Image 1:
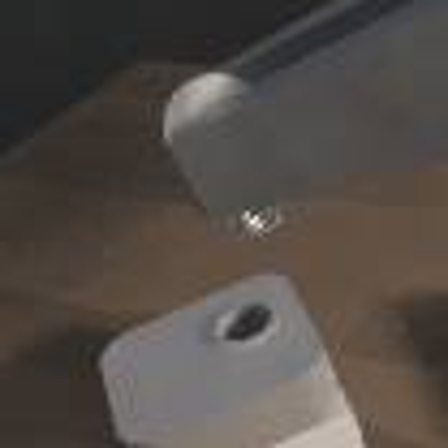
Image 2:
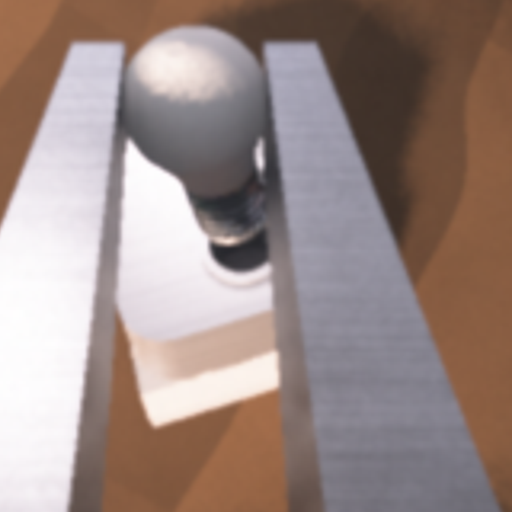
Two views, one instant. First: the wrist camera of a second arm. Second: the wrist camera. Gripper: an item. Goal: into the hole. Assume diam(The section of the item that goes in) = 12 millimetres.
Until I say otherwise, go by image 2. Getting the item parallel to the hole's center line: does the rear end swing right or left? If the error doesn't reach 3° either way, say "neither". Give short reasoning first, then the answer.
Leading end at [233, 211]
30 mm back along its center line: [185, 75]
If it were straight, that would be at [208, 78]
The difference has a component of 23.0 px left
At about 7.61 px/mm, that's 23.0 / 7.61 = 3.0 mm
Its rear end leans asin(3.0 / 30) = 6° that way, so its leading end points right
Answer: right
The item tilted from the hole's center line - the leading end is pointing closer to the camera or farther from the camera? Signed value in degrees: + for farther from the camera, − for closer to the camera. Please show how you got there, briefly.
If it were straight, the item would be seen about 34° from end-on
It's seen about 37° from end-on
Its rear end leans 37 - 34 = 3° farther from the camera, so its leading end points closer to the camera
Answer: -3
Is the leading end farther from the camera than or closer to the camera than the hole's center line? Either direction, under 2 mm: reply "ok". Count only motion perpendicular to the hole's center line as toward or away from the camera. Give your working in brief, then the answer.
Image 2: leading end at [233, 211], hole at [242, 240]
Image 1: leading end at [256, 219], hole at [244, 322]
Let g be the gap along the axis, d the offset away from image 2's camera, and s the offset to the right in image 2
s ≈ -0.6 mm
In image 2 it looks 4.4 mm out along the axis: 0.54 g + 0.84 d = 4.4
In image 1 it looks 18.7 mm out along the axis: 0.81 g + 0.06 d + 0.59 s = 18.7
Solving: g = 24.3 mm, d = -10.4 mm
Answer: closer
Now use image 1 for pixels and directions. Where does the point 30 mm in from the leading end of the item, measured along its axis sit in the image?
[206, 105]
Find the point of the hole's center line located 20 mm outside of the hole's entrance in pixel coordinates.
[215, 251]
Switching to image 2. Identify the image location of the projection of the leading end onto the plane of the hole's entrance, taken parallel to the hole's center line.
[249, 295]
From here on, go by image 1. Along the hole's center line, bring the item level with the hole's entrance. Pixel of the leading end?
[289, 307]
